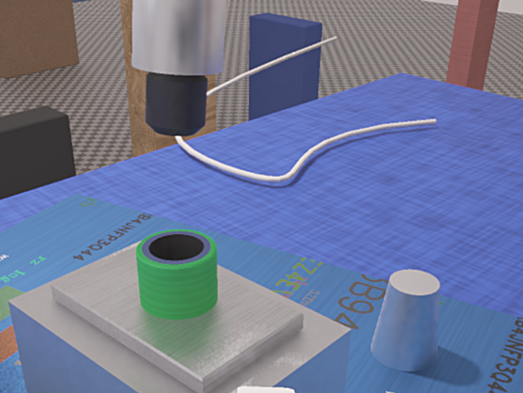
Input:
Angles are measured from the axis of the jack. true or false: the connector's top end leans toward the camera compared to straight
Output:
false

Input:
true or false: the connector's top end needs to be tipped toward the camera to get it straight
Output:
true

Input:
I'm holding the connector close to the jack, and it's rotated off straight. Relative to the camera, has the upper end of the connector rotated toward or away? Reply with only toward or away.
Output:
away

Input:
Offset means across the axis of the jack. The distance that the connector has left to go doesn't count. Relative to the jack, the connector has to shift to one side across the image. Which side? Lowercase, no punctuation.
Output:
left

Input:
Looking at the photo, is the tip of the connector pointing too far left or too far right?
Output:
It's pointing too far left.

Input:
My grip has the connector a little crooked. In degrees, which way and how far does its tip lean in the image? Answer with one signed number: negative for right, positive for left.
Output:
5°

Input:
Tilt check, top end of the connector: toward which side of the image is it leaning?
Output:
Right
